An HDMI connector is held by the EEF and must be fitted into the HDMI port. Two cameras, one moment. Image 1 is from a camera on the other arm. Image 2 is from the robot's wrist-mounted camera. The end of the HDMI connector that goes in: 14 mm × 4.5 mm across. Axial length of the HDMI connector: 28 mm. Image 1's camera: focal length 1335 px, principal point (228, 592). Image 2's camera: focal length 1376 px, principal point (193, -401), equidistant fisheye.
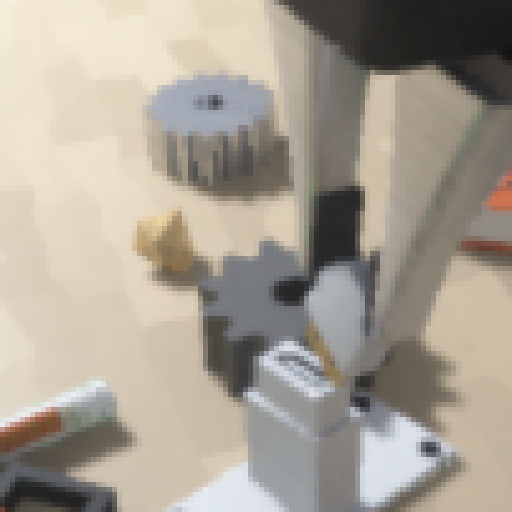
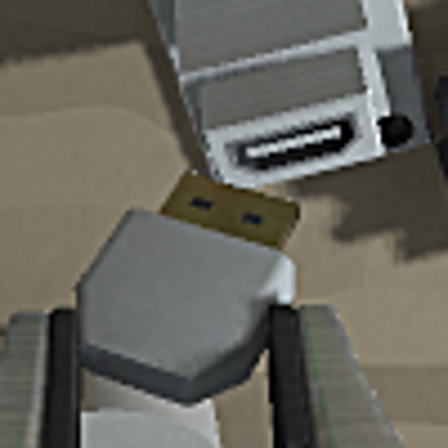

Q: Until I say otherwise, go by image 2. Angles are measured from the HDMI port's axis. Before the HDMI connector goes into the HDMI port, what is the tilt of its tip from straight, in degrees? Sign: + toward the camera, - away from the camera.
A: +3°
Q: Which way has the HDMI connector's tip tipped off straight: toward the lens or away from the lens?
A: Toward the lens, by 3°.
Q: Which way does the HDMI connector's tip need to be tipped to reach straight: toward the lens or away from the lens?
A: Away from the lens, by 3°.
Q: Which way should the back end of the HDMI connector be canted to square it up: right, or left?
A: It should be canted right.
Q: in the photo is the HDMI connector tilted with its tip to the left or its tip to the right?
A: right
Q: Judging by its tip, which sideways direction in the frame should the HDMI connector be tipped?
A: Left
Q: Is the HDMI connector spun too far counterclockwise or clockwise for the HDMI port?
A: Clockwise
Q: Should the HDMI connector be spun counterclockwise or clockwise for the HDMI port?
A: Counterclockwise
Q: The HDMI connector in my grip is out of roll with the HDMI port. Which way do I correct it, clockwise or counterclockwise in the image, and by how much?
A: Counterclockwise, by 15°.
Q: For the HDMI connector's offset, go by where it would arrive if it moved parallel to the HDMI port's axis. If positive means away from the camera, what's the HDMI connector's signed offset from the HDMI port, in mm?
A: +1.4 mm
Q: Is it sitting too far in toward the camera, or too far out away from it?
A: Too far out away from it
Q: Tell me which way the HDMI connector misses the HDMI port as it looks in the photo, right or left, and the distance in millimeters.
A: Left, 6.8 millimeters
